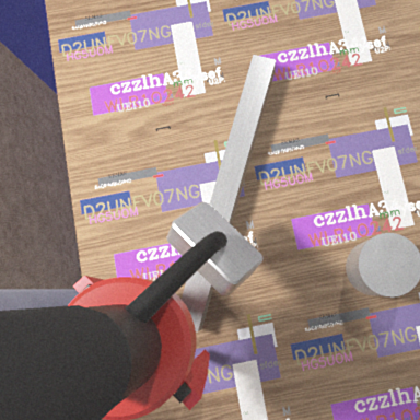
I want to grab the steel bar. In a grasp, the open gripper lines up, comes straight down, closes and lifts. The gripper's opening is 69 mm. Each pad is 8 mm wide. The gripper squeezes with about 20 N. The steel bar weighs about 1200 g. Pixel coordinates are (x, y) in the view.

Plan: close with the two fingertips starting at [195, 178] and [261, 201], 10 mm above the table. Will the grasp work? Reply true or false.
true
